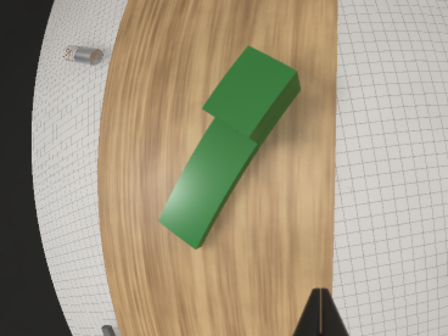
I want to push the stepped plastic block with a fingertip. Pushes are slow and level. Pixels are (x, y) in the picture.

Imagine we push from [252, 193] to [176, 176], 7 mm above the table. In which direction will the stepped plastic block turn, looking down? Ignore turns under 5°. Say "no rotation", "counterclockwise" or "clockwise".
clockwise
